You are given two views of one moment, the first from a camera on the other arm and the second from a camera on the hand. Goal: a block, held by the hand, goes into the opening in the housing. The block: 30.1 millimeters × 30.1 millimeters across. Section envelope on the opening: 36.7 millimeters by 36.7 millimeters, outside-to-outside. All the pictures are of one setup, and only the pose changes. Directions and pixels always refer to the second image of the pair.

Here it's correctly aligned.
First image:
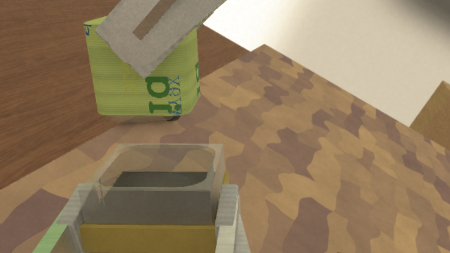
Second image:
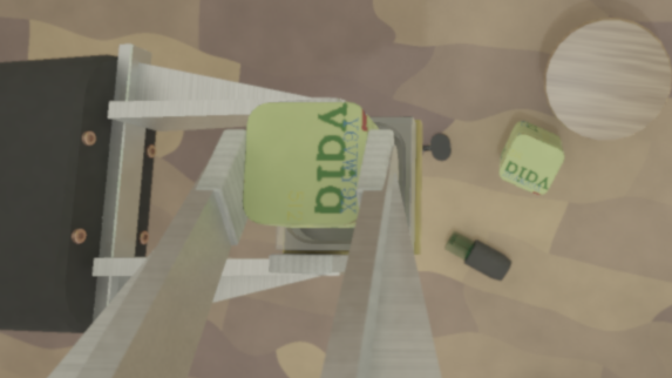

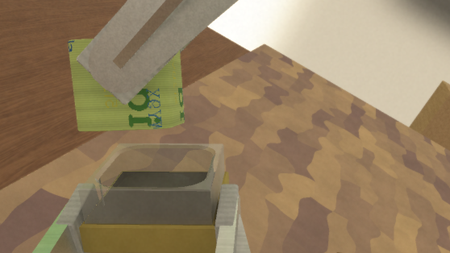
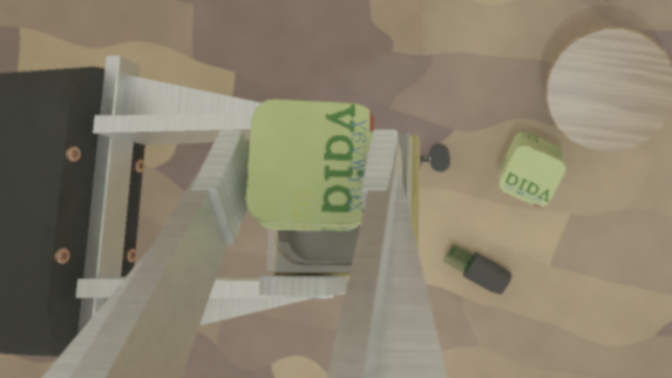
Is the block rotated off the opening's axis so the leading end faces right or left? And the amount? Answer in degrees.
Left, 14°
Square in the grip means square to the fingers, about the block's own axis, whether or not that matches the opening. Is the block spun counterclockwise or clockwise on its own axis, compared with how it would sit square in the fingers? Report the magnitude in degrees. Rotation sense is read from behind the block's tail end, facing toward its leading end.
0°
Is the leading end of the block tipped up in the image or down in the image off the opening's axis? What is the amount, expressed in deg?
Down, 2°
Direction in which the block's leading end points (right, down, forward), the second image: [-0.20, 0.21, 0.96]

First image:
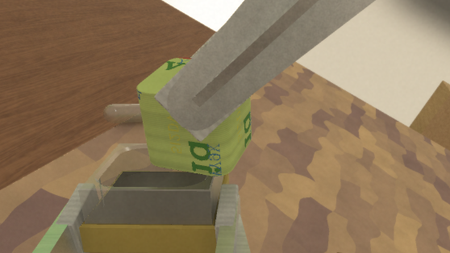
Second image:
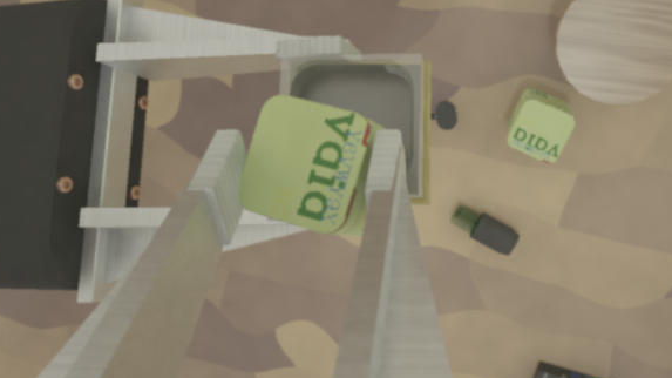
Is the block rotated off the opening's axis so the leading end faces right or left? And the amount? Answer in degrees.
Right, 11°
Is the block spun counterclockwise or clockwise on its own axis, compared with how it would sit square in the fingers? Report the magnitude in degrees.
Clockwise, 16°
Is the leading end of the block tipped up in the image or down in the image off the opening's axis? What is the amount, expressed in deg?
0°
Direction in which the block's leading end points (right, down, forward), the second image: [0.22, 0.18, 0.96]

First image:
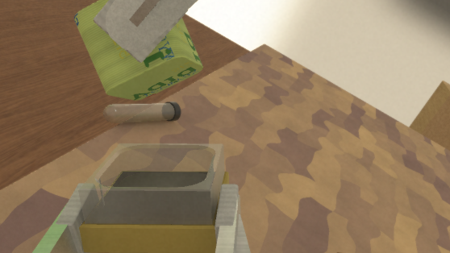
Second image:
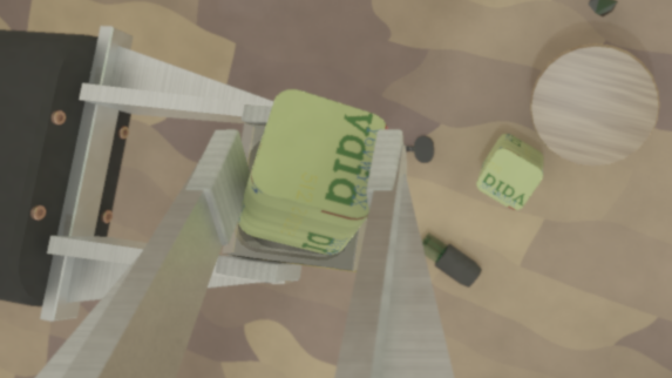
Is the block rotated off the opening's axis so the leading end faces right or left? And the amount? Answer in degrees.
Left, 24°
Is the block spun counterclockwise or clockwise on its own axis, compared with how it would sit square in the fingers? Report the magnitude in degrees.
Clockwise, 6°
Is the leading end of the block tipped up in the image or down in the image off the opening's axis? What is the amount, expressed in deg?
Down, 21°
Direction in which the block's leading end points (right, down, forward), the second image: [-0.38, 0.47, 0.80]
